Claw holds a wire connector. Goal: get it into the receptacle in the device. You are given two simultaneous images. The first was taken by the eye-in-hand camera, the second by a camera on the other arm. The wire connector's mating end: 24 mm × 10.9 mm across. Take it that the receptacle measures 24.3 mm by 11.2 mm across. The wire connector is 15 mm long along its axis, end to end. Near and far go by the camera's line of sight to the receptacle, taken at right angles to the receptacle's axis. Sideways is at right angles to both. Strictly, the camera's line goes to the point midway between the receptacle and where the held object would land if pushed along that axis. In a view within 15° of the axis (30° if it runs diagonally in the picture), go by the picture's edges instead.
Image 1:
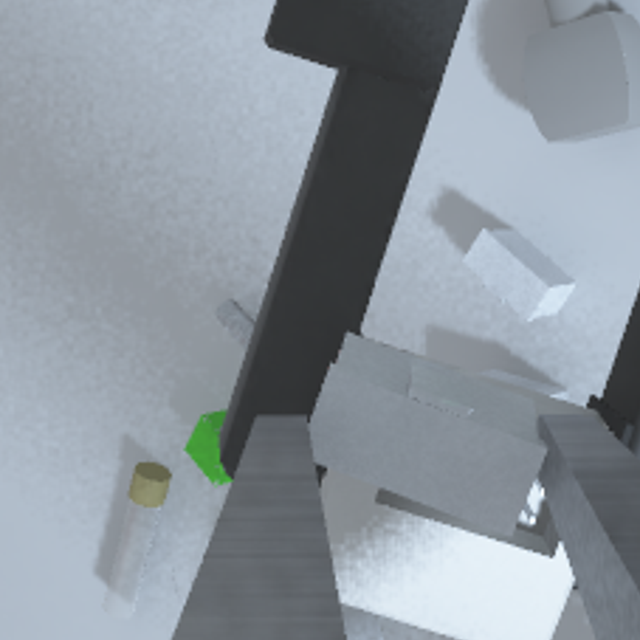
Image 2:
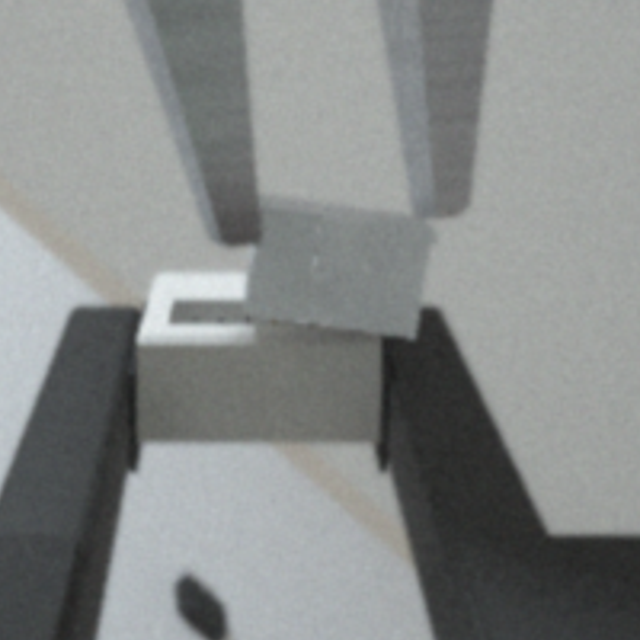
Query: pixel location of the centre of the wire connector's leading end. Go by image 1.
[424, 403]
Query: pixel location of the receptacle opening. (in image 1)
[478, 491]
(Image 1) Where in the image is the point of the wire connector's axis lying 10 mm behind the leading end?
[422, 434]
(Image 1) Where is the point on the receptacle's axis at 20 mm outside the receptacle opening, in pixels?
[508, 565]
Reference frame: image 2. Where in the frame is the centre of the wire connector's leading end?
[325, 316]
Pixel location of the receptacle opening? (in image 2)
[248, 311]
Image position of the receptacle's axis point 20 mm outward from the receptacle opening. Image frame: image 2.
[248, 185]
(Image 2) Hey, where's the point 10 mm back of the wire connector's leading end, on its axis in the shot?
[336, 248]
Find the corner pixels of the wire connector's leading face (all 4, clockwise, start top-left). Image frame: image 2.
[243, 294], [400, 316], [415, 339], [244, 315]
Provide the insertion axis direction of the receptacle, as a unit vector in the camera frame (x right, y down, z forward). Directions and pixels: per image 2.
[0.00, 0.99, 0.11]
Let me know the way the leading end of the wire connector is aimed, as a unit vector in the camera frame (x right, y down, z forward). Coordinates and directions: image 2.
[-0.14, 0.99, 0.05]
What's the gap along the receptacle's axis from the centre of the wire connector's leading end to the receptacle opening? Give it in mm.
2.9 mm
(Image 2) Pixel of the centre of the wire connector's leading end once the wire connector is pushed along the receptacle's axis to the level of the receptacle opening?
[325, 335]
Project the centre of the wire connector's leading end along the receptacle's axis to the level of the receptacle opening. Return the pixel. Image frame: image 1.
[421, 395]
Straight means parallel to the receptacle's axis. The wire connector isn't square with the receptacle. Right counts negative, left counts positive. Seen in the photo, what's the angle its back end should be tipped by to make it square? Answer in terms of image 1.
-8°
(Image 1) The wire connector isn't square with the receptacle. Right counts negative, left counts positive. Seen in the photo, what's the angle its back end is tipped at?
8°
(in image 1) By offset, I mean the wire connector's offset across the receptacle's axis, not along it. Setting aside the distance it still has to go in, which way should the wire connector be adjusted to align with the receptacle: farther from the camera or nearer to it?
Farther
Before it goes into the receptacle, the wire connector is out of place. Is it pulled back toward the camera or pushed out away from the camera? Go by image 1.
Pulled back
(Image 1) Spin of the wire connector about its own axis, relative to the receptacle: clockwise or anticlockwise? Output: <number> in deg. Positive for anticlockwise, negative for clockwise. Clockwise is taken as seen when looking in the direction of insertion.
0
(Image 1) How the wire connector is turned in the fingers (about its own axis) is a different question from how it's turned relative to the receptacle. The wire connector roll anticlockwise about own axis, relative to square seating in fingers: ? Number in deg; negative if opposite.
-18
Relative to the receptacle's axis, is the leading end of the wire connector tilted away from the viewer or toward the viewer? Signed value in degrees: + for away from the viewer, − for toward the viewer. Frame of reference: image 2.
-4
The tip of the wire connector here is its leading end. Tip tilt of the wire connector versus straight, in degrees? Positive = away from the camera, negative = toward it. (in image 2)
-4°
